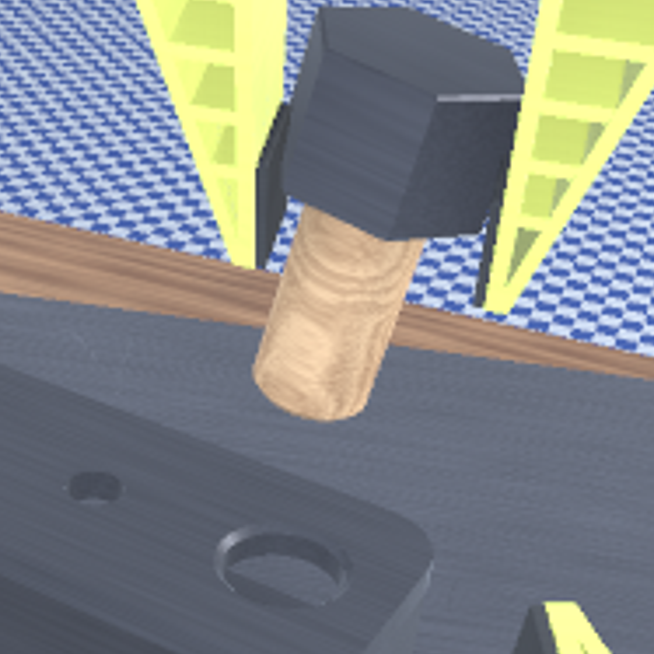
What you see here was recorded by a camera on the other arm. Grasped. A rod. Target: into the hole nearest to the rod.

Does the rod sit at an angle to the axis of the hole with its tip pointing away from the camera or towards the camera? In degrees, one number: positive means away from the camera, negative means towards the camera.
1

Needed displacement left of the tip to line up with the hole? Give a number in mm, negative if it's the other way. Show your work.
Tip at (307,392), hole at (283,563)
Gap along the axis ≈ 30.6 mm
Pushed straight in, it lands at (285,560)
Its miss has a component of 1.1 px right
Scale that way ≈ 6.48 px/mm
Offset = 1.1 / 6.48 = 0.2 mm
So: 0.2

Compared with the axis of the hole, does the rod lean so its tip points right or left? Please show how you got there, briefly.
Tip at (307,392)
50 mm back along its center line: (417,65)
If it were straight, that would be at (351,50)
The difference has a component of 67.5 px right
At about 8.07 px/mm, that's 67.5 / 8.07 = 8.4 mm
Its upper end leans asin(8.4 / 50) = 10° that way, so its tip points left
So: left

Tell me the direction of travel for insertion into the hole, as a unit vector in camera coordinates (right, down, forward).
[-0.05, 0.82, 0.57]

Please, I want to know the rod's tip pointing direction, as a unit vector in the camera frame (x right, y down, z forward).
[-0.21, 0.78, 0.59]

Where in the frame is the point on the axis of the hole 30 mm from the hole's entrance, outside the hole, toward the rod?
(305,398)
